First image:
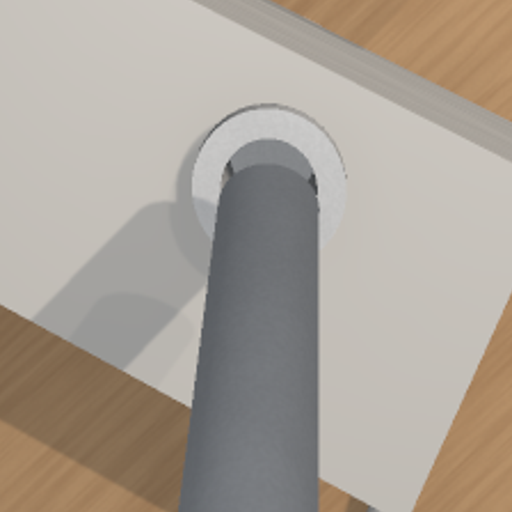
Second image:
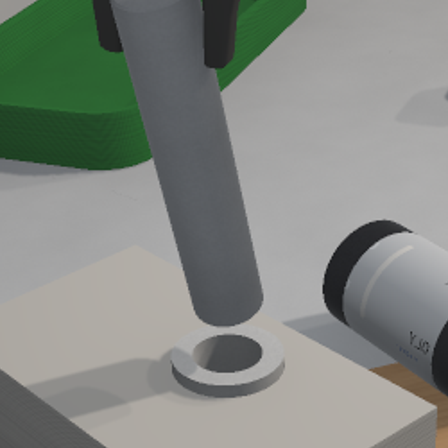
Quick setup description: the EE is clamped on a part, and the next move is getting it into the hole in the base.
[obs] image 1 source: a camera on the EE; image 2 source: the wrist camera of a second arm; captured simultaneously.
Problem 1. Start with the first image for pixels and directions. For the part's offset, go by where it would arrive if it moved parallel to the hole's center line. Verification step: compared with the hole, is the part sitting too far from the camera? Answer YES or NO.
NO
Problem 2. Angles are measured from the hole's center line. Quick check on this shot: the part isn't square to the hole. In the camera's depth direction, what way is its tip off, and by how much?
Toward the camera, 17°
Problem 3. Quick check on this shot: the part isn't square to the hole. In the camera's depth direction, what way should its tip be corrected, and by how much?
Away from the camera, 17°
